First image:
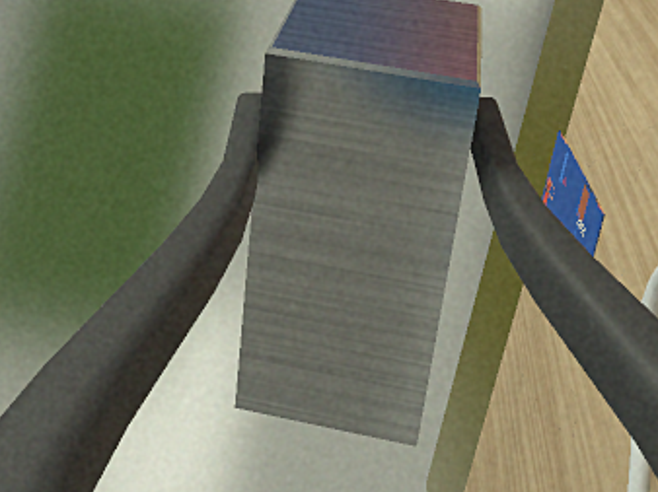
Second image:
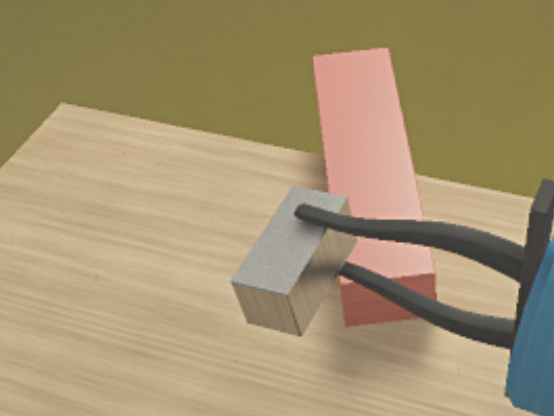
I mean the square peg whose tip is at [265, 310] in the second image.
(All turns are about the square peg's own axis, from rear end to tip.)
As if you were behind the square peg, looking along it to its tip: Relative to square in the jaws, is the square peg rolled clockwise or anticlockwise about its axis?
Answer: clockwise
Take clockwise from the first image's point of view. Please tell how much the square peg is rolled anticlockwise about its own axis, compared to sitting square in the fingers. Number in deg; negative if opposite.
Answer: -8
